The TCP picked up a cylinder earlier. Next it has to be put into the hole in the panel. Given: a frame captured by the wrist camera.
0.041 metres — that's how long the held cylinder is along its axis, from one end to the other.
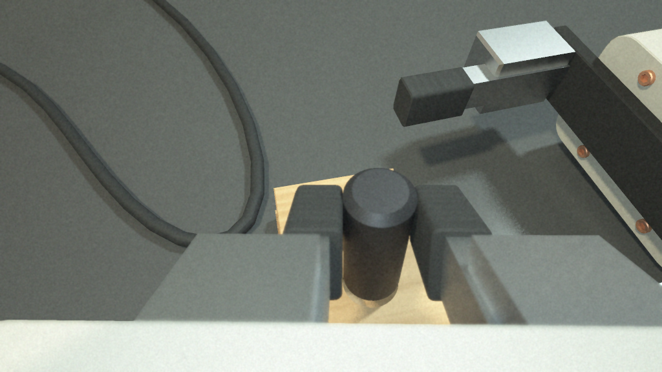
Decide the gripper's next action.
It's lined up and straight, so push it straight in.
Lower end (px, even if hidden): (370, 277)
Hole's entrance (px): (370, 280)
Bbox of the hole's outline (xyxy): [342, 256, 398, 307]
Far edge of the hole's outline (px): (373, 256)
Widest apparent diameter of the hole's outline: 56 px
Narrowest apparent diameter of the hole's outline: 51 px
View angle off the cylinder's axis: 26 degrees
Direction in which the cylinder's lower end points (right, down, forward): [0.02, 0.62, 0.79]
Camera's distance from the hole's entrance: 12.7 cm
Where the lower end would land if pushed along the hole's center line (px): (370, 281)
